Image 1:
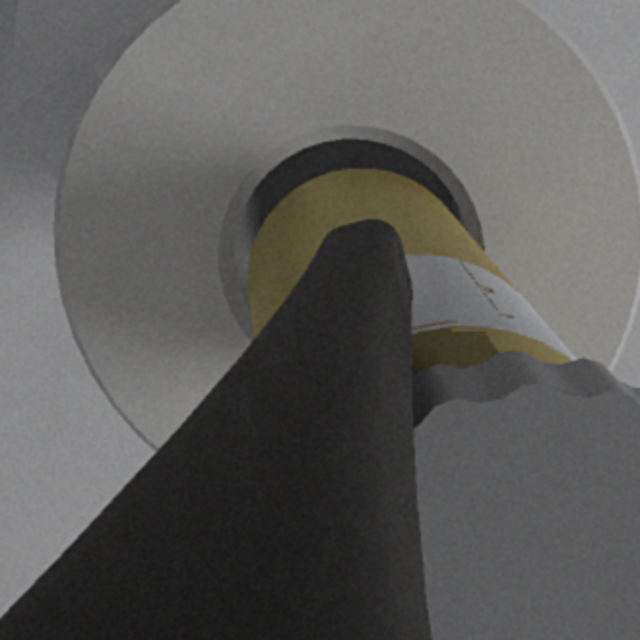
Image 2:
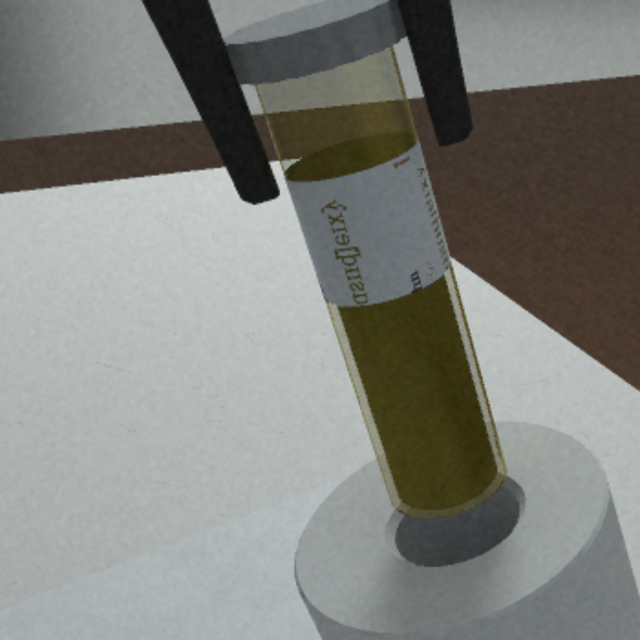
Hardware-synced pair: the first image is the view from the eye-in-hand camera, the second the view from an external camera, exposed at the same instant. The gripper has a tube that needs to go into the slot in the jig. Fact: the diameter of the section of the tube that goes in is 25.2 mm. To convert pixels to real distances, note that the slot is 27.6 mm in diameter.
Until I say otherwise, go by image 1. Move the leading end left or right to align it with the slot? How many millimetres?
0.9 mm left

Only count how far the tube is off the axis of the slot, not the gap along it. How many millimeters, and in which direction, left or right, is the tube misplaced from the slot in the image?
0.9 mm, right

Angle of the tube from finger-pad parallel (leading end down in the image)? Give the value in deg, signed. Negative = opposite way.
-1

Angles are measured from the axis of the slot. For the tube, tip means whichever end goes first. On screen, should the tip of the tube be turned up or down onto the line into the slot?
down

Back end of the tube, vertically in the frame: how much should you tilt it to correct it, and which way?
2°, up

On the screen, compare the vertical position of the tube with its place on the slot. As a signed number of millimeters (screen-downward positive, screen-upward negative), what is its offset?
+0.9 mm

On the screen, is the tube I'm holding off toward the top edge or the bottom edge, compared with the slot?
bottom

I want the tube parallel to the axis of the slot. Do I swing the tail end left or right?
left
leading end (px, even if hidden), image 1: (359, 277)
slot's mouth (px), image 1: (352, 258)
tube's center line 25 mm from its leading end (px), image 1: (384, 332)
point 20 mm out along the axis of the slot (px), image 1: (350, 293)
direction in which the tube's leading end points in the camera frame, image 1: [-0.18, -0.23, 0.96]
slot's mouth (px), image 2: (454, 516)
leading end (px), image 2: (449, 487)
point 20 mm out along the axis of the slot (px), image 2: (426, 441)
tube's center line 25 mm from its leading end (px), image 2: (418, 382)
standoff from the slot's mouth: 7.1 mm
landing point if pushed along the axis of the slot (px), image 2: (459, 513)
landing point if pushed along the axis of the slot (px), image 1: (359, 265)
